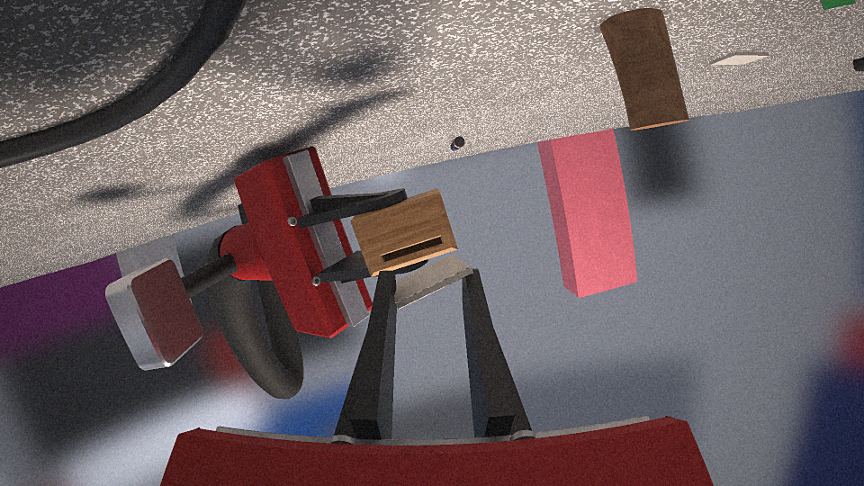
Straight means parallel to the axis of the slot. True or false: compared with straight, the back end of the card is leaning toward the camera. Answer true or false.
true
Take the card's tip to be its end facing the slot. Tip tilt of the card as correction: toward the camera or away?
As correction, the tip should be tilted 9.0° toward the camera.
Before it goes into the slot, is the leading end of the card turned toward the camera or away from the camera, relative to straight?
away
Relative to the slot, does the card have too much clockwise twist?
No.
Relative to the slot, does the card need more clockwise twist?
Yes.
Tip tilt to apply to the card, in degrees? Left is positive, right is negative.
-4.3°
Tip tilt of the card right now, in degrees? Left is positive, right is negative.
+4.3°
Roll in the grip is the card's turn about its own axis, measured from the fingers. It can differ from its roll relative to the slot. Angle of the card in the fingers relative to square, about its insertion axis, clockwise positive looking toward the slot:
-23.9°
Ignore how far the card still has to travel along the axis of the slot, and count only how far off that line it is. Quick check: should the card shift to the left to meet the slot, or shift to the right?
It should shift to the left.
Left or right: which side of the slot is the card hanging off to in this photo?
right
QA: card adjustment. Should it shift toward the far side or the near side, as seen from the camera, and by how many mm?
Near side, 3.8 mm
